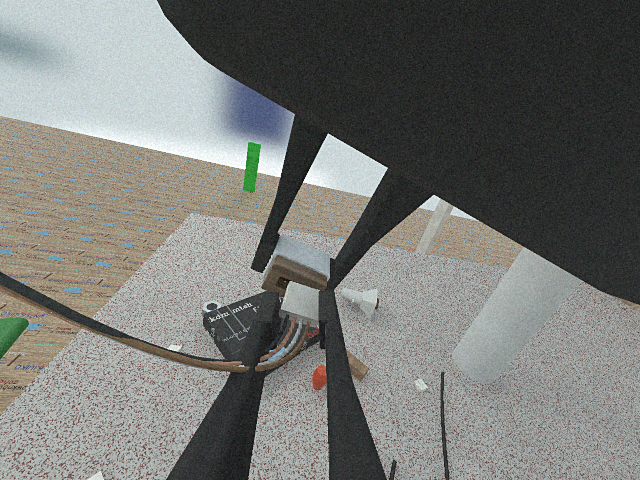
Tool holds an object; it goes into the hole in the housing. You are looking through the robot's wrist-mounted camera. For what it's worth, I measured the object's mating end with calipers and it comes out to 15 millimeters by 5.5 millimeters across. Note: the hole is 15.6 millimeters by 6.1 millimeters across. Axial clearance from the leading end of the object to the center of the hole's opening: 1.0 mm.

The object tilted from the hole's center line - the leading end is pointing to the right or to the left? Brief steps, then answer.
Leading end at (304, 288)
10 mm back along its center line: (300, 308)
If it were straight, that would be at (302, 305)
The difference has a component of 1.3 px to the left
At about 2.43 px/mm, that's 1.3 / 2.43 = 0.5 mm
Its tail end leans asin(0.5 / 10) = 3° that way, so its leading end points to the right
Final answer: Right
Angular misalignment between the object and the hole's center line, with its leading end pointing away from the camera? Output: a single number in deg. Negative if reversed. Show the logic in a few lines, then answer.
Leading end at (304, 288)
10 mm back along its center line: (300, 308)
If it were straight, that would be at (302, 305)
The difference has a component of 4.1 px further from the camera
At about 1.78 px/mm, that's 4.1 / 1.78 = 2.3 mm
Its tail end leans asin(2.3 / 10) = 13° that way, so its leading end points nearer to the camera
Final answer: -13
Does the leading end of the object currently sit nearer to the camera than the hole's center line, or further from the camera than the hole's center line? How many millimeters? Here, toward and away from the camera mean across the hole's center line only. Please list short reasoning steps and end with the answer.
Leading end at (304, 288), hole at (293, 287)
Gap along the axis ≈ 1.0 mm
Pushed straight in, it lands at (304, 287)
Its miss has a component of 1.7 px nearer to the camera
Scale that way ≈ 1.72 px/mm
Offset = 1.7 / 1.72 = 1.0 mm
Final answer: Nearer, 1.0 mm
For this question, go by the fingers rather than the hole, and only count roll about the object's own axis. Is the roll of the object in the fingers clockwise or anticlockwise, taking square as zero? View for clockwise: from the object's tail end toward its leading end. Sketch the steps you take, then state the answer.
Across its leading end, its midline runs from (288, 283) to (320, 294)
Square in the fingers, that would run from (287, 287) to (321, 290)
So it's rolled about 22° clockwise
Final answer: Clockwise
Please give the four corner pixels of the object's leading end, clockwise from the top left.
(290, 280), (322, 290), (318, 297), (286, 287)
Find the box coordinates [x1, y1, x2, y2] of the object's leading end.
[286, 280, 322, 297]
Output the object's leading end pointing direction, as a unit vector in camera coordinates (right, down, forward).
[0.12, -0.67, 0.74]
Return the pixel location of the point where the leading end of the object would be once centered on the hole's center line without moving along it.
(293, 289)
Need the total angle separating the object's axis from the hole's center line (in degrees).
14°
